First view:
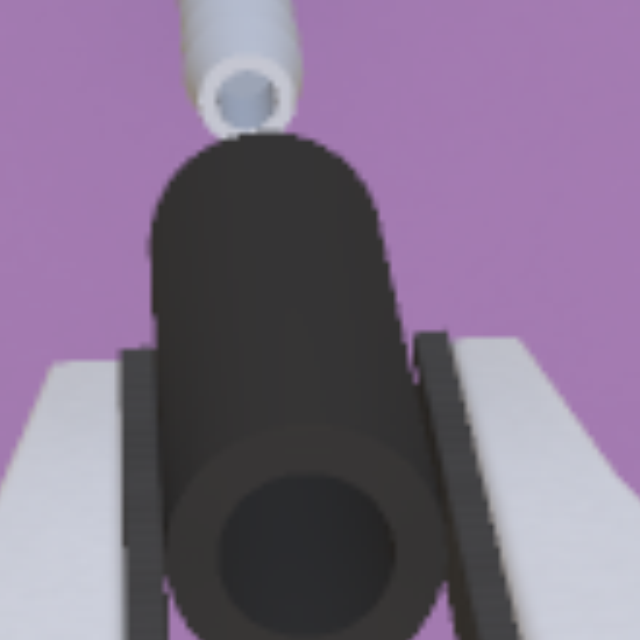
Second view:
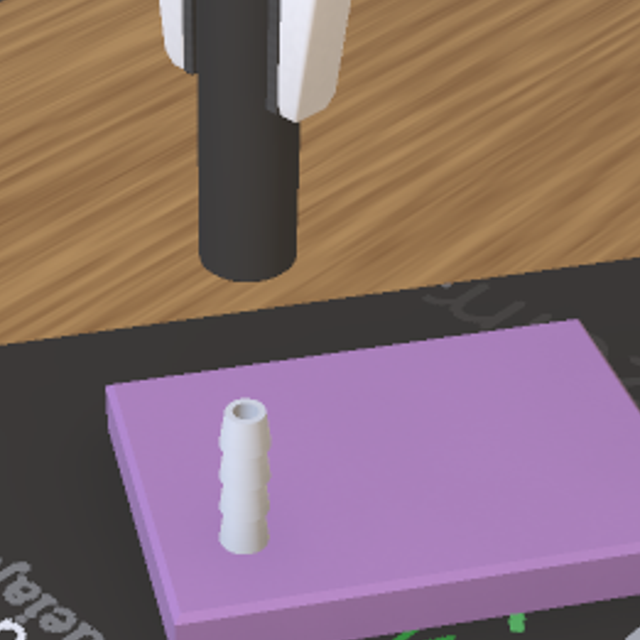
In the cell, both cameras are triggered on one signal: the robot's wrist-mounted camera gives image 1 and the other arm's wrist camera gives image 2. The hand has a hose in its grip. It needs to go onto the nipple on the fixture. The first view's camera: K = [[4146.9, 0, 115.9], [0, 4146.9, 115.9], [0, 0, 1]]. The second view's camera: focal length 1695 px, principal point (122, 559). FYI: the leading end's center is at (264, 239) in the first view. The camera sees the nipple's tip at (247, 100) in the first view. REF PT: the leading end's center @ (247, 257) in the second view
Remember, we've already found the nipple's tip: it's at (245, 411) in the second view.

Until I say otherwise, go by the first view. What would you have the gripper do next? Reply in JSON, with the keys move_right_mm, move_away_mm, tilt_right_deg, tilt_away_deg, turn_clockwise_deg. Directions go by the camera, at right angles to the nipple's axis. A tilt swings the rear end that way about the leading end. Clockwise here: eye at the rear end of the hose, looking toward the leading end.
{"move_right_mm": 0.0, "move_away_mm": -0.1, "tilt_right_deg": 0, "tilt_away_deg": 0, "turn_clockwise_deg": 0}
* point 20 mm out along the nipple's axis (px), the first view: (264, 241)
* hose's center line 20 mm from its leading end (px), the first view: (287, 415)
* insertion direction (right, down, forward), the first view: [-0.01, -0.30, 0.95]
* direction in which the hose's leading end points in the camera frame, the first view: [-0.01, -0.30, 0.95]
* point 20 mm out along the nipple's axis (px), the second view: (247, 252)
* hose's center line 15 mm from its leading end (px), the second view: (249, 121)
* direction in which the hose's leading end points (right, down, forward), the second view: [0.04, 0.74, 0.67]
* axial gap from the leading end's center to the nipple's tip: 19 mm
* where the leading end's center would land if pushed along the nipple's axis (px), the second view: (246, 410)
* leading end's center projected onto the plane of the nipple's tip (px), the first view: (247, 102)
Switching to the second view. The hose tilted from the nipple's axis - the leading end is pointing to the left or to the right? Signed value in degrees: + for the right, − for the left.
0
